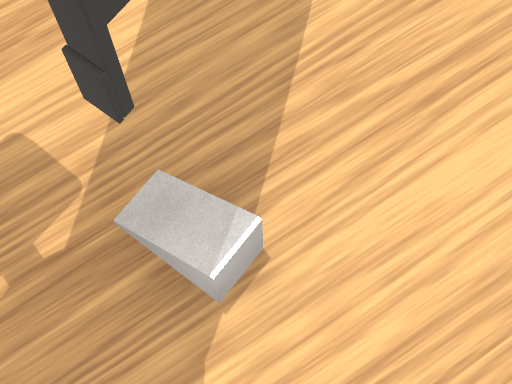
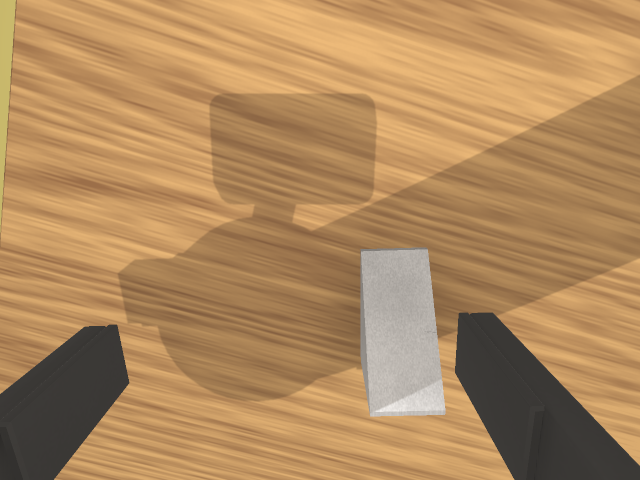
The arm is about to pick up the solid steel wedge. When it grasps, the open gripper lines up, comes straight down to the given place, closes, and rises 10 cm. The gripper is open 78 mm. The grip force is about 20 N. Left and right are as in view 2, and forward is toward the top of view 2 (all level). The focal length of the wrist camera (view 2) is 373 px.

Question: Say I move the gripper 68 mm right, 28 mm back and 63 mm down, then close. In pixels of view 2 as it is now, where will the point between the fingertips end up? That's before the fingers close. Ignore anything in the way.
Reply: (467, 324)

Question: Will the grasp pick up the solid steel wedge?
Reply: No.
